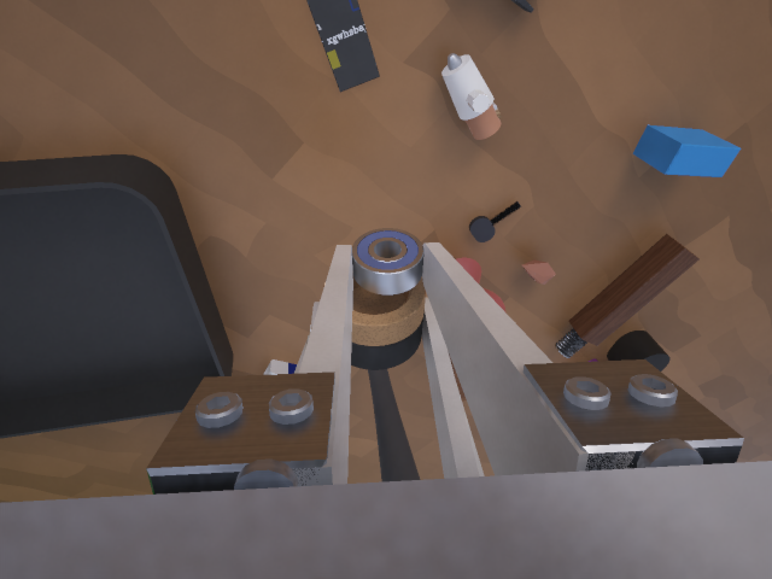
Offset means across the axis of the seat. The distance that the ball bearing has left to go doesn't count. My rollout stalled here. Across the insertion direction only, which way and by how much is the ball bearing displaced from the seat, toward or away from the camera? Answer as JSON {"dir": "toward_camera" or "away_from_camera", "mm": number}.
{"dir": "away_from_camera", "mm": 1}

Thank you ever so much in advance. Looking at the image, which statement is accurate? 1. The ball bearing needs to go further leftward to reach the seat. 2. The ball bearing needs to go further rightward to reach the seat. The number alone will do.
1
